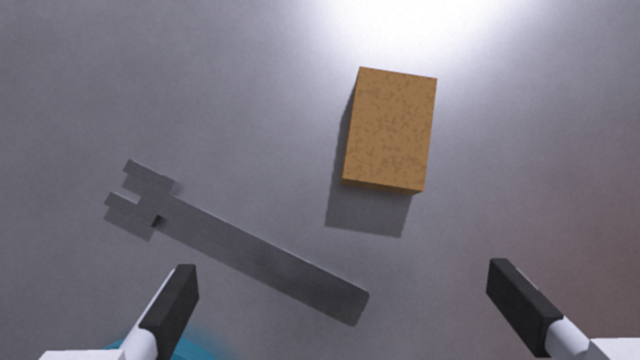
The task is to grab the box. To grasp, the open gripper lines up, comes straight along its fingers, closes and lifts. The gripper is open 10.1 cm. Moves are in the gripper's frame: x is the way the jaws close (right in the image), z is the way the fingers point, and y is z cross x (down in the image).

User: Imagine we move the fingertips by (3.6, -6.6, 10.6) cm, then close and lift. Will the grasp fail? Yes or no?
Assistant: Yes

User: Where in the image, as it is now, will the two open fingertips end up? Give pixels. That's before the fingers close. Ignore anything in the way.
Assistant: (303, 76) and (481, 74)

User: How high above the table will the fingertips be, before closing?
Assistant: 3.1 cm

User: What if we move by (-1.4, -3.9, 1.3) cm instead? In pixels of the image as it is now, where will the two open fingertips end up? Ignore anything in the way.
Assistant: (157, 162) and (445, 158)

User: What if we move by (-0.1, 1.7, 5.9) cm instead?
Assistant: (232, 248) and (430, 244)

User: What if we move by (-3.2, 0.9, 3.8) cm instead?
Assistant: (152, 254) and (377, 250)
